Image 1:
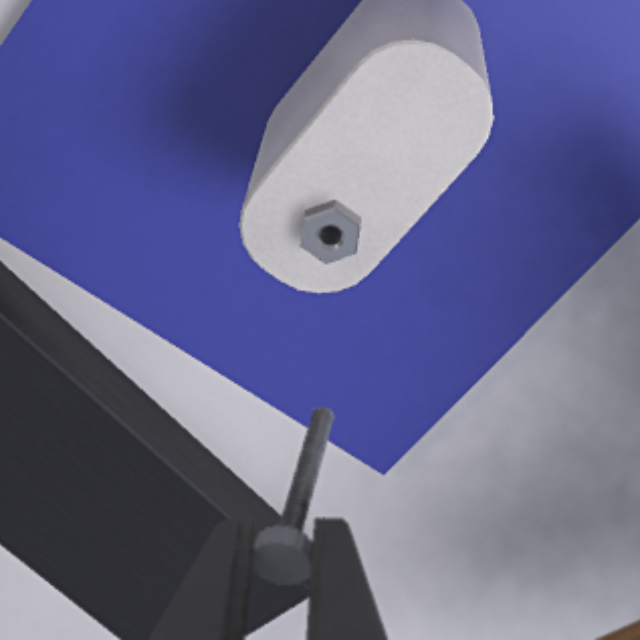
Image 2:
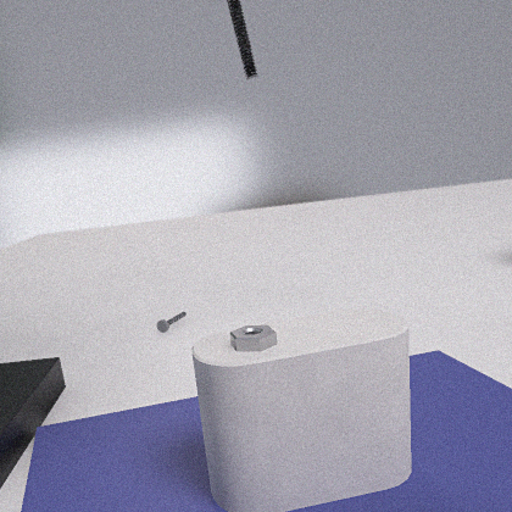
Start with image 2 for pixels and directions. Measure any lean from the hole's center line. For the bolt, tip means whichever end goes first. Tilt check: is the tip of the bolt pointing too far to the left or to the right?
right
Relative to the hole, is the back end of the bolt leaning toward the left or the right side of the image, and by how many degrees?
Toward the left side, 9 degrees
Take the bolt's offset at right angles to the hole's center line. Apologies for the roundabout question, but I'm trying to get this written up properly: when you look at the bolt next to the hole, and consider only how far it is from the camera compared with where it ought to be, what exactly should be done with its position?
Move it closer to the camera
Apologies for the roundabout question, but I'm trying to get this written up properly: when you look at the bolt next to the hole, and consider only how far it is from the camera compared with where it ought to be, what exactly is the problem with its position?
It's too far from the camera
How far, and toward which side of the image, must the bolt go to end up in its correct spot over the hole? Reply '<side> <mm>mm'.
left 5.7mm
